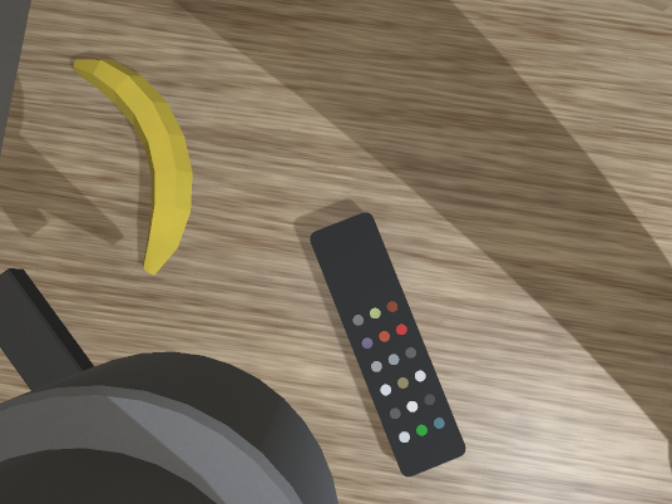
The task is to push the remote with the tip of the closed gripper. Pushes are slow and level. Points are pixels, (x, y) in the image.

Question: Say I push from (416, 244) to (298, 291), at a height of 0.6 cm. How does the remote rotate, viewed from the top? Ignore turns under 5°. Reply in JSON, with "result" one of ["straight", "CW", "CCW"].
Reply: {"result": "CCW"}
